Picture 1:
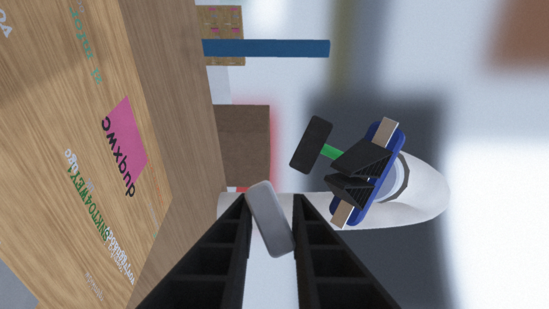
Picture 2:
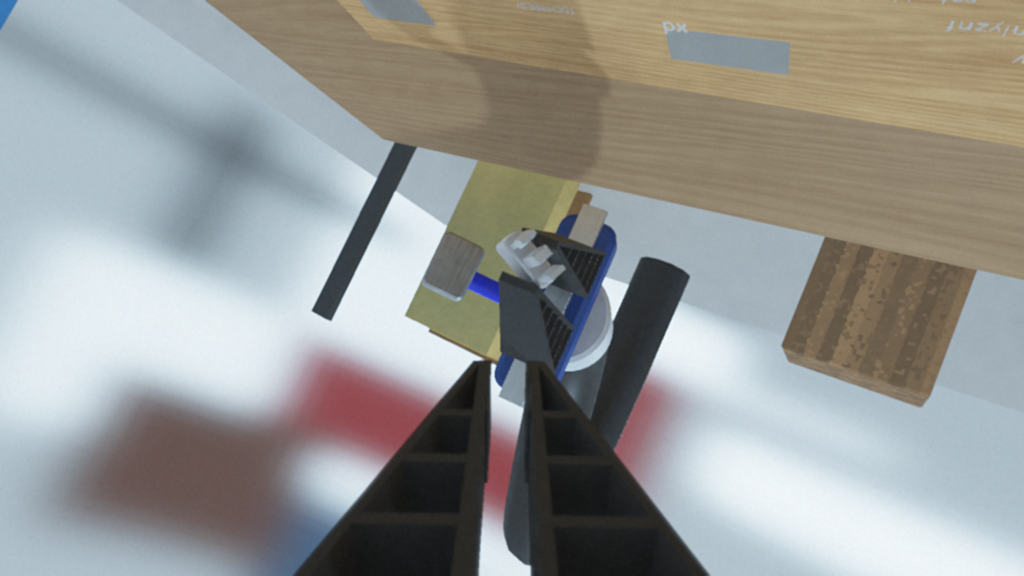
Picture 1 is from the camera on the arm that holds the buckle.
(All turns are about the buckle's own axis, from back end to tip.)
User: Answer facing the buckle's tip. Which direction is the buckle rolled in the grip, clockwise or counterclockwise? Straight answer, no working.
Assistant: Clockwise
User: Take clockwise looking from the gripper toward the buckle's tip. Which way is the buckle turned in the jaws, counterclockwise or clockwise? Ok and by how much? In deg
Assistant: Counterclockwise, 25°
